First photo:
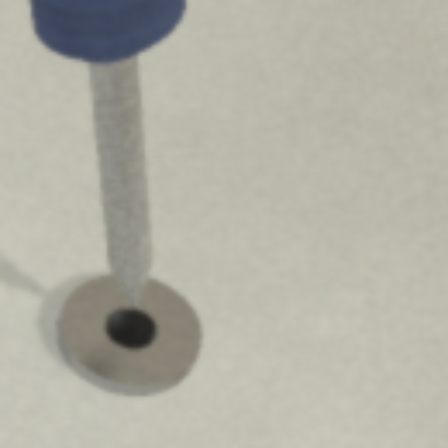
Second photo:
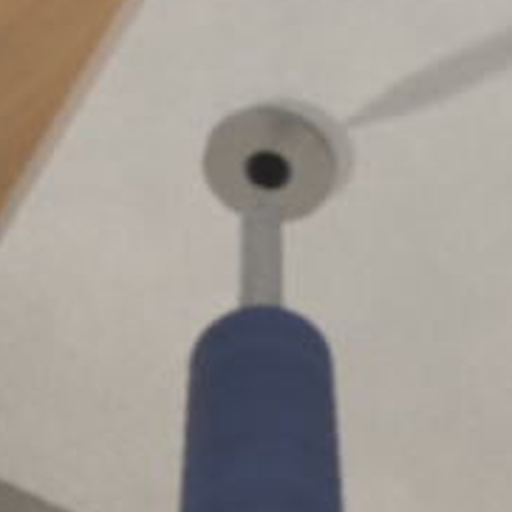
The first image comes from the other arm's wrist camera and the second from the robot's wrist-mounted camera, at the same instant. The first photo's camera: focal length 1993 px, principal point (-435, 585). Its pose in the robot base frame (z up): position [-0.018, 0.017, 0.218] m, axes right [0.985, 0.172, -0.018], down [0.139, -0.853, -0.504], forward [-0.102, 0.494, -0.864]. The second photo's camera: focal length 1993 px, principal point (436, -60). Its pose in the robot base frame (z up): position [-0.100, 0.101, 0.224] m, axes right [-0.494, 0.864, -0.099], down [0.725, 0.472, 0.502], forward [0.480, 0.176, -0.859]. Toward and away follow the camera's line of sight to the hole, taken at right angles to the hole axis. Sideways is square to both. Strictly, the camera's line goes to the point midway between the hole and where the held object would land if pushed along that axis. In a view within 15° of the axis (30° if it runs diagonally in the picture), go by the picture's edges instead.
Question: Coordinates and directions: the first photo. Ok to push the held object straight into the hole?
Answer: No. Tilt the held object's back end 16° to the right, pivoting on its leading end. Then push it straight in.
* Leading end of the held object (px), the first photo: (134, 304)
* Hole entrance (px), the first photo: (131, 328)
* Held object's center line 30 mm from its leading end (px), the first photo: (110, 27)
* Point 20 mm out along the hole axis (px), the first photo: (189, 169)
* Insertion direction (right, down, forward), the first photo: [0.02, 0.50, 0.86]
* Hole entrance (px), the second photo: (267, 170)
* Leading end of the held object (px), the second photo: (260, 189)
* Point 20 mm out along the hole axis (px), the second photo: (226, 316)
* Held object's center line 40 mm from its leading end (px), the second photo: (261, 429)
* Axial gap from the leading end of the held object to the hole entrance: 3.5 mm
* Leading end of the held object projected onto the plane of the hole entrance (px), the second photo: (267, 165)
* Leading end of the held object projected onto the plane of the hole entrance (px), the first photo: (125, 330)
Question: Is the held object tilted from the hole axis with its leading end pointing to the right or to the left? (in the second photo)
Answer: Left
